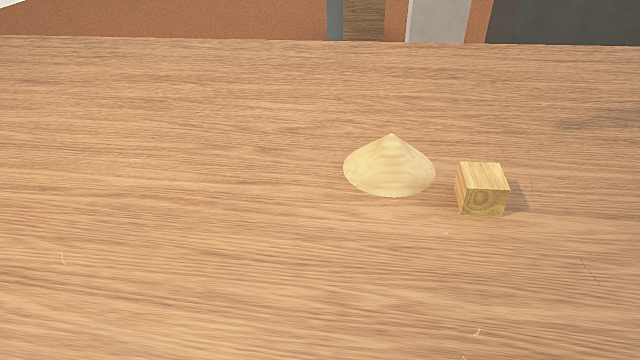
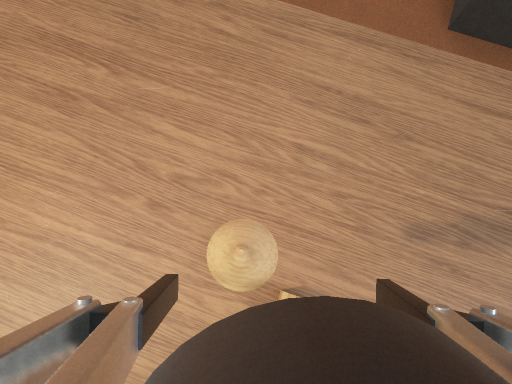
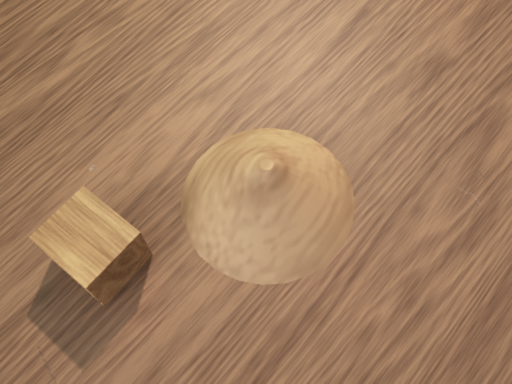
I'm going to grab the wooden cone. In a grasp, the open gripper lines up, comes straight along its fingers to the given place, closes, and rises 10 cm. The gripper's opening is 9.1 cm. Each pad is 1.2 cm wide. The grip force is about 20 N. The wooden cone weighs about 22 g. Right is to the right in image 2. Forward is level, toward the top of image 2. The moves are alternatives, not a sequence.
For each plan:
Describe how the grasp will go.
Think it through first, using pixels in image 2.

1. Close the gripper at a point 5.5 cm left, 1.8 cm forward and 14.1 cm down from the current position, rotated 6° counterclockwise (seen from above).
Open fingertips: [153, 265] and [255, 257]
Their height above the table: 1.6 cm
Way in: a finger hits the wooden cone at [255, 256].
Answer: A finger hits the wooden cone on the way in.

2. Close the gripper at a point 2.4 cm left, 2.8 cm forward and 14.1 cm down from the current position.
Open fingertips: [189, 249] and [291, 251]
Their height above the table: 1.6 cm
Way in: clear.
The fingers overlap it by 1.3 cm from their tips.
They meet a corner or a slope.
That's too steep for friction to hold.
Answer: It slips out of the fingers as they lift.
